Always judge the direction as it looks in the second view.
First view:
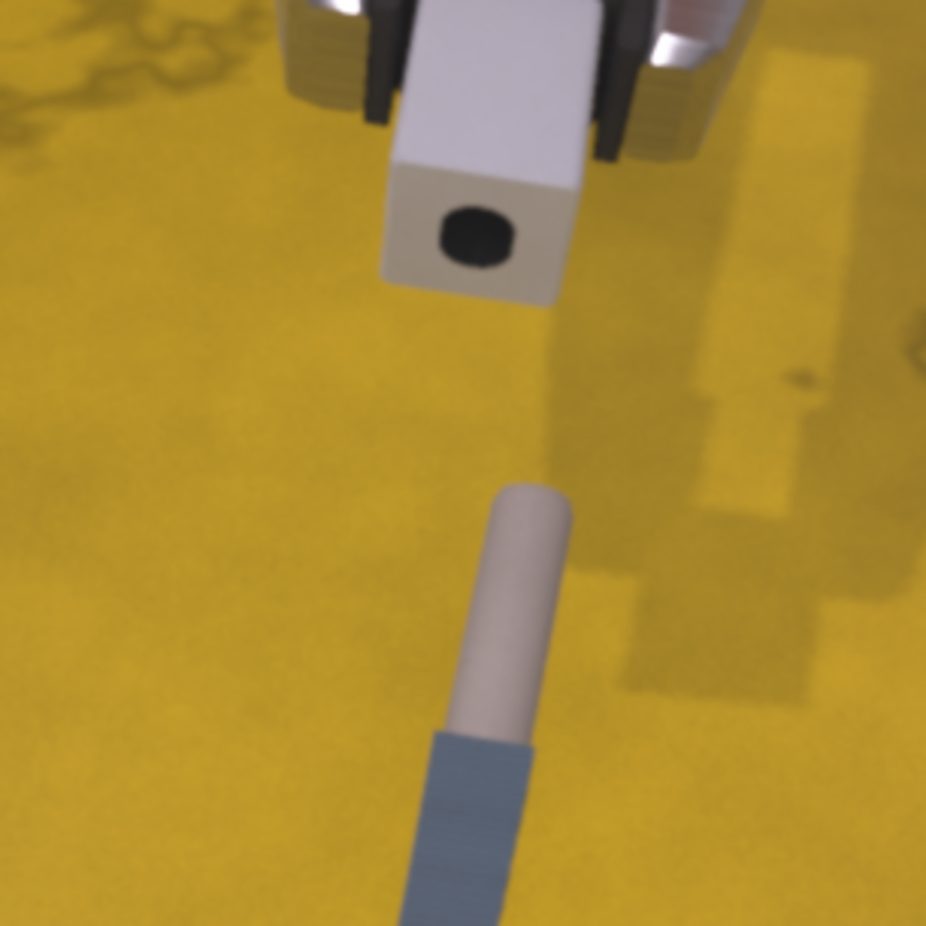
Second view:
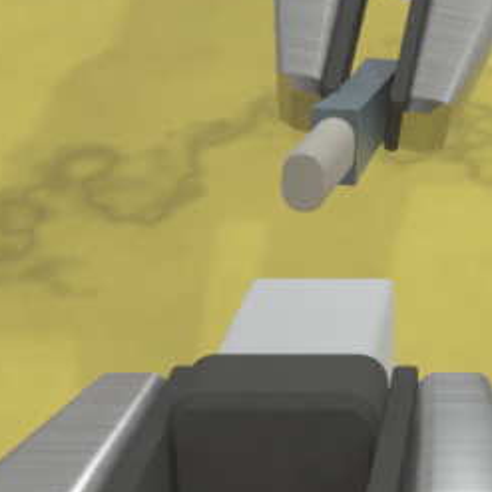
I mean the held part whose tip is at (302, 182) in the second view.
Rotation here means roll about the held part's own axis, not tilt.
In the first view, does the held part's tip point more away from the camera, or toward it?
Away
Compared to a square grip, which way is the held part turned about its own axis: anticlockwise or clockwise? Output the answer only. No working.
Anticlockwise
